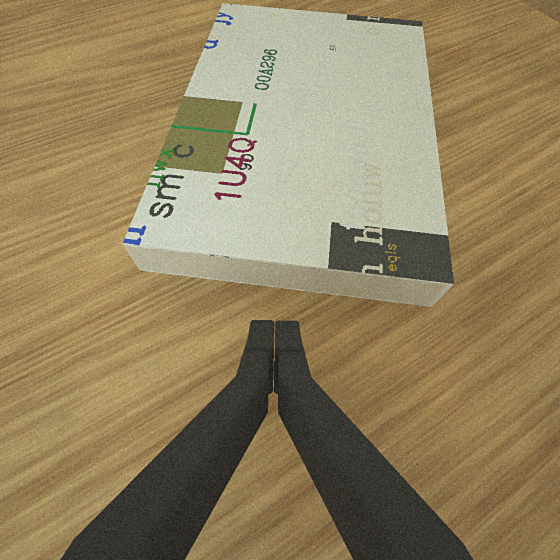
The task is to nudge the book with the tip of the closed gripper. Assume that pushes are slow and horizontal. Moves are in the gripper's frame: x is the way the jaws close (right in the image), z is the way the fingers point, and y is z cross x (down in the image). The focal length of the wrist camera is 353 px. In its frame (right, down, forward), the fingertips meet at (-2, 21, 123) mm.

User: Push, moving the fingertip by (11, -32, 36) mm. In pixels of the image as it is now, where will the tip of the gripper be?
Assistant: (303, 230)

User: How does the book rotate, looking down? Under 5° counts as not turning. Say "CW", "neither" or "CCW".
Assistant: neither
